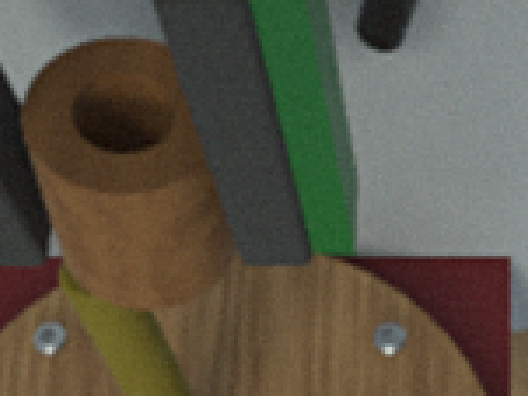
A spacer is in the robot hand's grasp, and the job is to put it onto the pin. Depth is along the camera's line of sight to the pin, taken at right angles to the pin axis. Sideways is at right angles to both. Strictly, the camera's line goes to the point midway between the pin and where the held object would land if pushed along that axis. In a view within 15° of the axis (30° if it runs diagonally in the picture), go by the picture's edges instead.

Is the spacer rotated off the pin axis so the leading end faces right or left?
Left

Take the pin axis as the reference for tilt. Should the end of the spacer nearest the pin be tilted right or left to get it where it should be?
right

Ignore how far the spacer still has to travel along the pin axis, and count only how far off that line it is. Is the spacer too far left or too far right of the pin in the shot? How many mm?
Right, 8 mm

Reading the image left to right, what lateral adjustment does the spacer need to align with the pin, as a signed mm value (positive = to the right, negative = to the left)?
-8 mm

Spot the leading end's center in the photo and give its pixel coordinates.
(149, 238)

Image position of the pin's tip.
(93, 269)

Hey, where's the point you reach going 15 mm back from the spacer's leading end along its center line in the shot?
(132, 154)

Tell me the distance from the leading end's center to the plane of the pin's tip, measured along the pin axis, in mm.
6

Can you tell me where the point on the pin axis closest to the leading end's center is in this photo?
(76, 239)

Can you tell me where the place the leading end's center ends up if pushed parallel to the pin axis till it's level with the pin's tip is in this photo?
(163, 268)

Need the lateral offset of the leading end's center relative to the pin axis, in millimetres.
9
